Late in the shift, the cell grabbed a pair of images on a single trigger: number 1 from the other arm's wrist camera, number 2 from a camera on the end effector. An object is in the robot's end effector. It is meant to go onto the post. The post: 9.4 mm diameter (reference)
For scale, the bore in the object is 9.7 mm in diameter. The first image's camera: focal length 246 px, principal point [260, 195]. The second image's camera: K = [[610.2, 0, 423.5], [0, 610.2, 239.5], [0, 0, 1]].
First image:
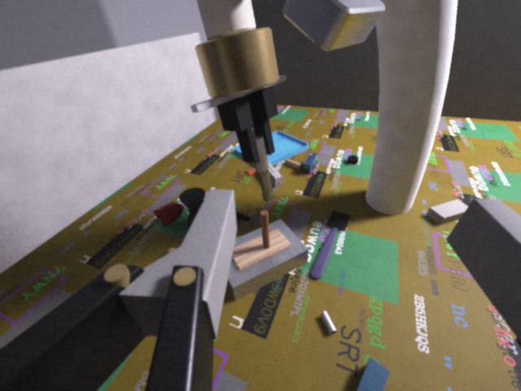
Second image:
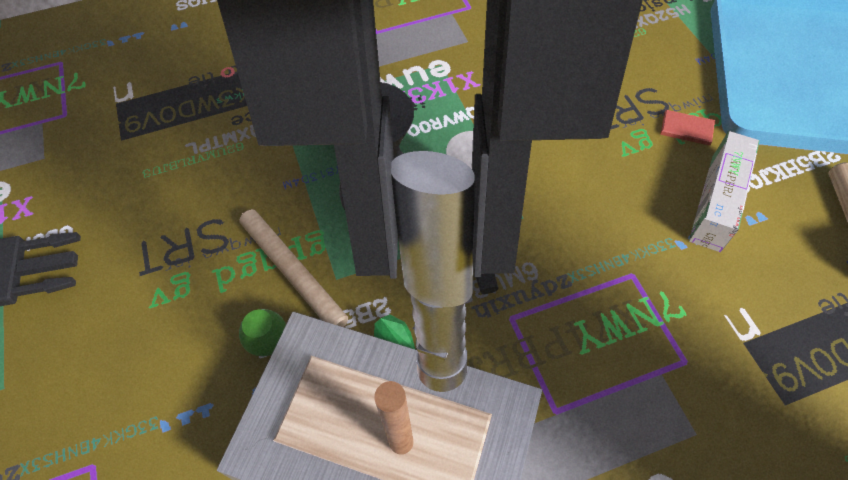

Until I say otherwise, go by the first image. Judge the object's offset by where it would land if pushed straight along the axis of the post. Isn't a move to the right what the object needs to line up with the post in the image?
No

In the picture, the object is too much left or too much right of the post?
Too much right

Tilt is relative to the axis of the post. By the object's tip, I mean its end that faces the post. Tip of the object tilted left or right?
Right

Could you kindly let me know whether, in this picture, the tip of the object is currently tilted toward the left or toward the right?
The tip is tilted toward the right.

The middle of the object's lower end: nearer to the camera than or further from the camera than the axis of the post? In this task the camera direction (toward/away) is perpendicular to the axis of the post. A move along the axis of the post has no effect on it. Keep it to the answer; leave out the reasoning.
Further

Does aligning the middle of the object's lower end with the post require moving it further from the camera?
No

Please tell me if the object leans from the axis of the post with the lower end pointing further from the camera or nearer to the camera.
Nearer

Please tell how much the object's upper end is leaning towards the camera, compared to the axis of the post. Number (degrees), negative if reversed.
-6
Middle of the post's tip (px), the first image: [264, 212]
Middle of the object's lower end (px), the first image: [269, 198]
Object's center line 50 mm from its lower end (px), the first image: [261, 162]
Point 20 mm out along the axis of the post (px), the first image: [263, 199]
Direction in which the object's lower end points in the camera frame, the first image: [0.20, 0.83, 0.52]
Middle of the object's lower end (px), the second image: [442, 369]
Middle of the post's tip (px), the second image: [389, 396]
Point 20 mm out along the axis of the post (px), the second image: [384, 375]
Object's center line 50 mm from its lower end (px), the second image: [436, 263]
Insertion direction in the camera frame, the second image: [0.02, 0.51, 0.86]
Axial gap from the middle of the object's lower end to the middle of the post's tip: 9.3 mm
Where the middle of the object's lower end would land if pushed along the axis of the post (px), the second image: [442, 379]
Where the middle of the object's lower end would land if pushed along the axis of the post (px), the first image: [269, 204]

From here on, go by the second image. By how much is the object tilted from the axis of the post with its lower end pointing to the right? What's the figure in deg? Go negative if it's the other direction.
0
